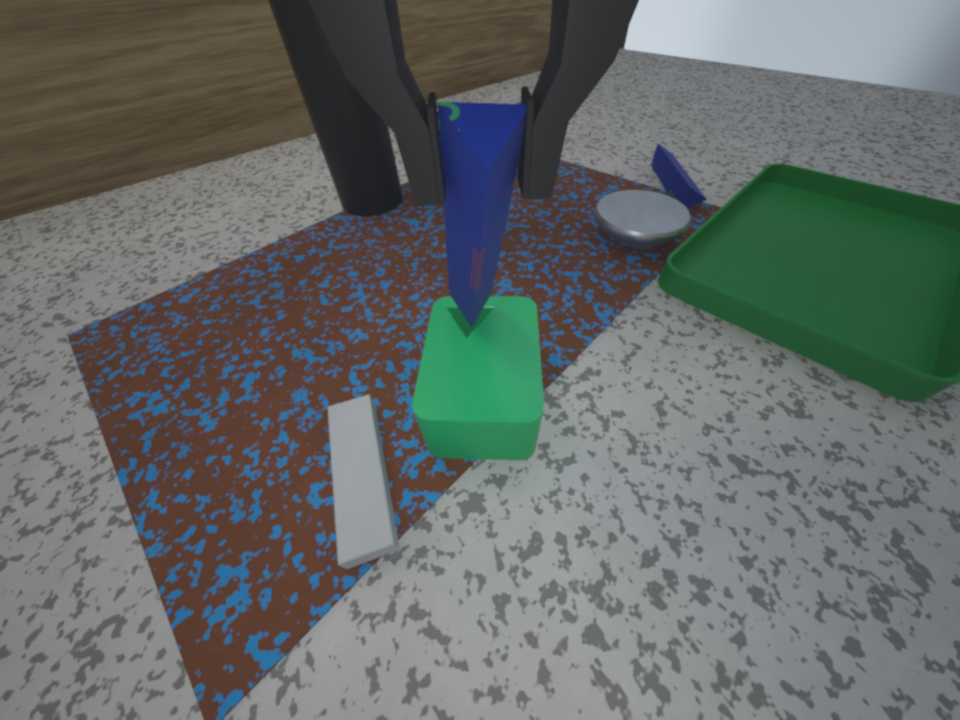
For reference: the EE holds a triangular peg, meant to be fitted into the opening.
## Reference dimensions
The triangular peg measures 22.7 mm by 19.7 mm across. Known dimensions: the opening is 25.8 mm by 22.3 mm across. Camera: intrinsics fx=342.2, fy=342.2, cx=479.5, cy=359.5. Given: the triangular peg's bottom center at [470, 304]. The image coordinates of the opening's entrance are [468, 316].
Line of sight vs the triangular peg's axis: 24°
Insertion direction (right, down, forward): [0.04, 0.63, 0.77]
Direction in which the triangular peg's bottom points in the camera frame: [-0.06, 0.26, 0.96]
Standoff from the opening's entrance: 5.5 mm
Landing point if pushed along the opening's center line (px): [471, 312]
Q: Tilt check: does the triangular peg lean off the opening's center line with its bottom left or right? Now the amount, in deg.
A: Left, 4°
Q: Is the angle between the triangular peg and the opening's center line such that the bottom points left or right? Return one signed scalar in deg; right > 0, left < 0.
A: -4
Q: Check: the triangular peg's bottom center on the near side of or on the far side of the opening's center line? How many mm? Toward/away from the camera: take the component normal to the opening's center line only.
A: Far side, 2.5 mm
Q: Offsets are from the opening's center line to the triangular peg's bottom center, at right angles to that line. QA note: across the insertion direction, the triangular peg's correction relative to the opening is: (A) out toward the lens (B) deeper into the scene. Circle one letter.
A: A
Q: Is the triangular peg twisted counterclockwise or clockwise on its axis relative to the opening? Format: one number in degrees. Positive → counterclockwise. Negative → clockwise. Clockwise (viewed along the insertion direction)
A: 6
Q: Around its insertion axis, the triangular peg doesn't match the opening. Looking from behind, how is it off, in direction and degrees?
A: Counter-clockwise by 6°
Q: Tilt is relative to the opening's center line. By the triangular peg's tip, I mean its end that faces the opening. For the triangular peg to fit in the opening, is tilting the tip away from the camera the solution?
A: No
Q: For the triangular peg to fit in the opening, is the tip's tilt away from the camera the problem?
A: Yes
